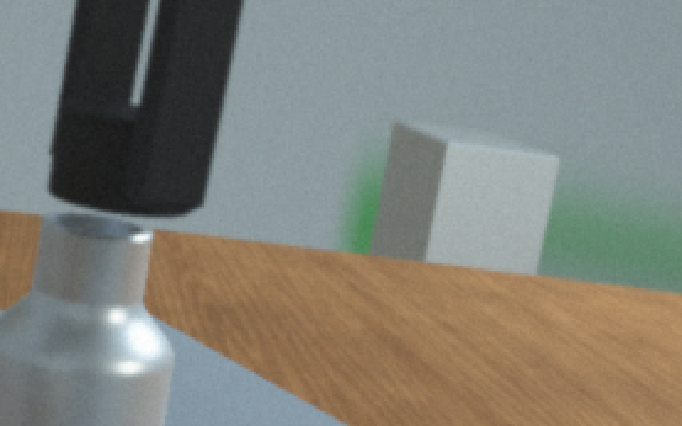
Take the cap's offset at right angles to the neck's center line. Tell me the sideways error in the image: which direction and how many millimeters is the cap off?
Right, 3.3 mm
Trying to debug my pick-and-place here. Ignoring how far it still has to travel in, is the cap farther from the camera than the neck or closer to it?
Closer
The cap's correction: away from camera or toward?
Away from the camera.
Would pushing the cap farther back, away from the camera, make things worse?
No
